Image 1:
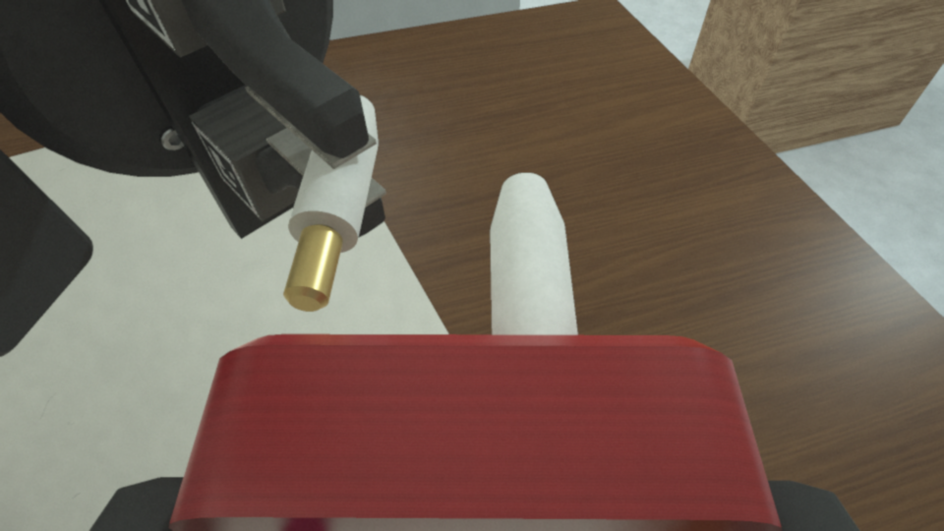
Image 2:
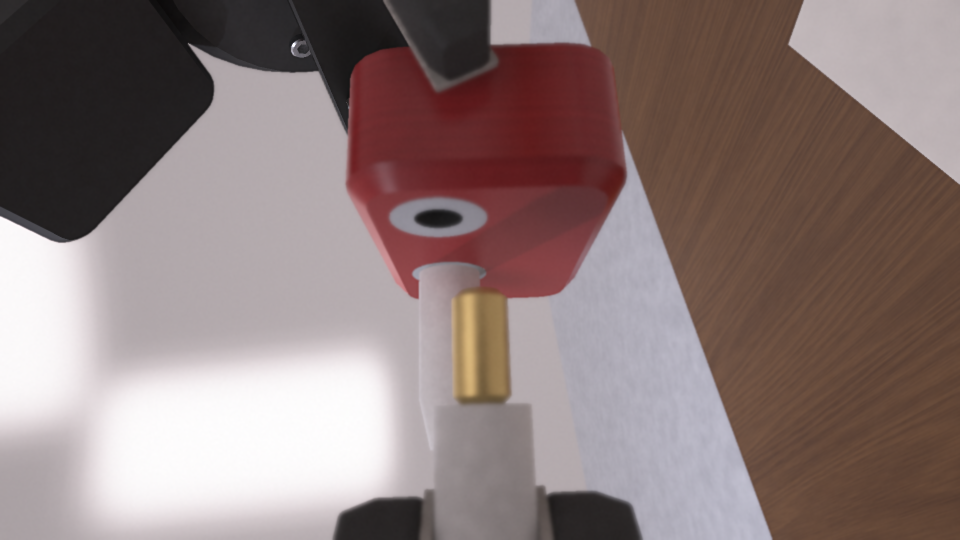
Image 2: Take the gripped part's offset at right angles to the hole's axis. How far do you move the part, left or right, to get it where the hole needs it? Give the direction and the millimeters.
4 mm left
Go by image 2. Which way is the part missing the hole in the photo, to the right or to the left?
It's missing it to the right.
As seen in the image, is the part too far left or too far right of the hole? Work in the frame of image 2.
Too far right
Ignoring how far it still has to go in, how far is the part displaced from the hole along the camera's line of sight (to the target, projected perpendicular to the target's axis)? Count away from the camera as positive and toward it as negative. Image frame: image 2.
-6 mm
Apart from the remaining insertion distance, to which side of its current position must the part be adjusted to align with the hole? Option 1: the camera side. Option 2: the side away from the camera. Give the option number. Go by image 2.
2
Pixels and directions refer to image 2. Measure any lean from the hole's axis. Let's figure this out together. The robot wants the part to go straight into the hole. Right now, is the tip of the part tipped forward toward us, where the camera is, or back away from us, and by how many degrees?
Forward toward us, 2 degrees.
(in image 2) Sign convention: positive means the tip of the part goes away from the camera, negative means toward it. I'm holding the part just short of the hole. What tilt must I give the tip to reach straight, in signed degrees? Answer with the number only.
2
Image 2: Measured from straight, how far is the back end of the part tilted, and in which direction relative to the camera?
2°, away from the camera
